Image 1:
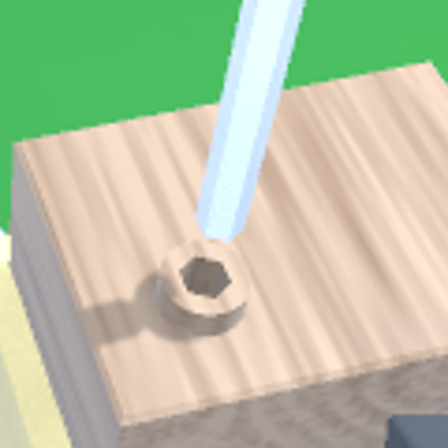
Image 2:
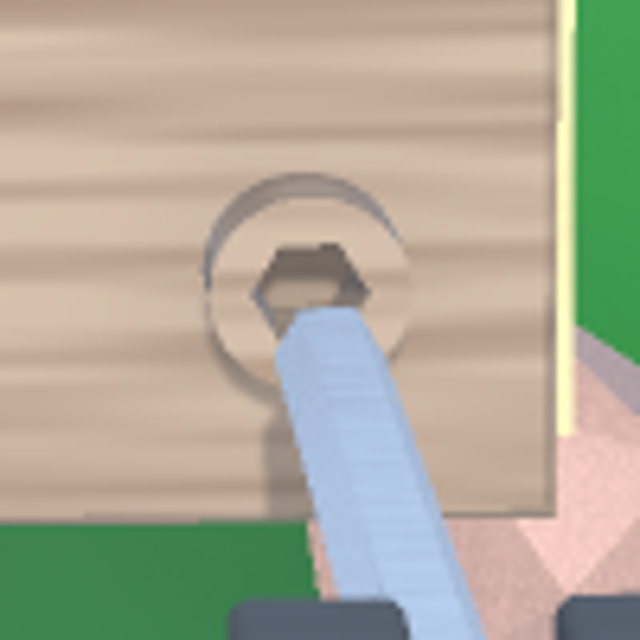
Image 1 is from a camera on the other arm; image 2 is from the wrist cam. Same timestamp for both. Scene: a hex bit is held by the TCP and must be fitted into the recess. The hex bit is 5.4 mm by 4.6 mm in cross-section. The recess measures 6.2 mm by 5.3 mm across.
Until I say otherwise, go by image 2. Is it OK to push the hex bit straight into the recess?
Yes. It's lined up and straight, so guide it straight in.
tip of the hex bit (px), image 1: x=219, y=224
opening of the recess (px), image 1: x=205, y=277
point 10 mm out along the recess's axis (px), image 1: x=217, y=224
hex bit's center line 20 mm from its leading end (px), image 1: x=248, y=103
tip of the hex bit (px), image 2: x=327, y=351
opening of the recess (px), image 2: x=310, y=294
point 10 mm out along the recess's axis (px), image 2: x=328, y=356
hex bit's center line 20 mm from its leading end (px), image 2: x=374, y=499
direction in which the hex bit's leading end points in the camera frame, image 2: [0.03, -0.19, 0.98]
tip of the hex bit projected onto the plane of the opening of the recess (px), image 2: x=310, y=290
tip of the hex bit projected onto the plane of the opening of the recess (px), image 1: x=206, y=276
